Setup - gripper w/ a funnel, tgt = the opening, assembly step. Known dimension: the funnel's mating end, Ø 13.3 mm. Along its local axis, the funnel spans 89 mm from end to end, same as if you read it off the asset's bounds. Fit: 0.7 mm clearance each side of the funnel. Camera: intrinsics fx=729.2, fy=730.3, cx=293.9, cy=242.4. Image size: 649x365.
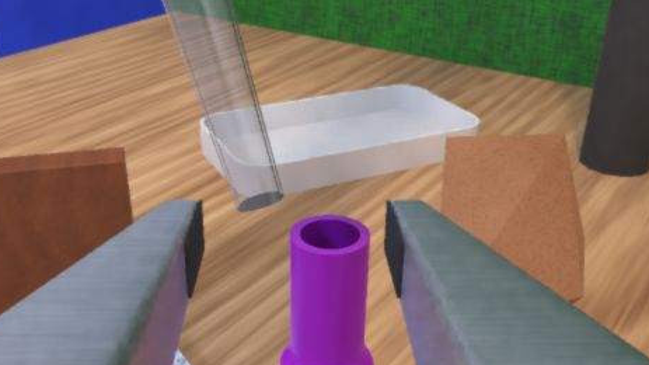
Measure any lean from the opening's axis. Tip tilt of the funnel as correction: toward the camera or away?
As correction, the tip should be tilted 12° away from the camera.
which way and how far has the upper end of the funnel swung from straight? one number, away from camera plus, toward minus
+12°
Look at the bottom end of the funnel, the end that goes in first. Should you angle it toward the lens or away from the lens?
away
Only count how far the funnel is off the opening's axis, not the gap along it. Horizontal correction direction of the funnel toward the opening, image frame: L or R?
R
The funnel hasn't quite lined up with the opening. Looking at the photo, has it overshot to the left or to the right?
It has overshot to the left.
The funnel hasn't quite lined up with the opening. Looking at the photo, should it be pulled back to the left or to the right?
It should be pulled back to the right.
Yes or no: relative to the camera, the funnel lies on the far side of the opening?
No
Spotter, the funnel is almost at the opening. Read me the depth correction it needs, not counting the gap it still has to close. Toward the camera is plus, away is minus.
-13.9 mm
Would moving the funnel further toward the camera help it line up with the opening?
No
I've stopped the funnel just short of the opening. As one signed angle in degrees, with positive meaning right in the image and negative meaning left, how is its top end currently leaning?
-16°
